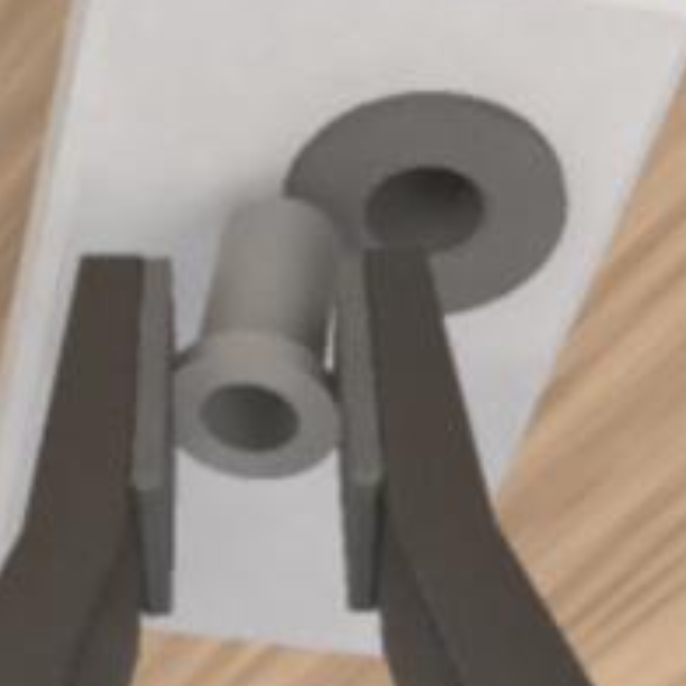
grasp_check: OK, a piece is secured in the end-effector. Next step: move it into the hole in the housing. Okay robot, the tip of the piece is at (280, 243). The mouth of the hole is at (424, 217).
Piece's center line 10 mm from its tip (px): (263, 339)
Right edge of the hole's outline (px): (485, 212)
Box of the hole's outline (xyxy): [364, 171, 485, 261]
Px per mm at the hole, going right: 13.0
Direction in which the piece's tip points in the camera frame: [0.14, -0.54, 0.83]
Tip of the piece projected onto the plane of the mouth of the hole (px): (280, 221)
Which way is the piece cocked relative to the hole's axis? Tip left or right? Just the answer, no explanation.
Right
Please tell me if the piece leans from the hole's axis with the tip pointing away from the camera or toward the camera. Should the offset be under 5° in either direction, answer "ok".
ok
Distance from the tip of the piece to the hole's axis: 11 mm
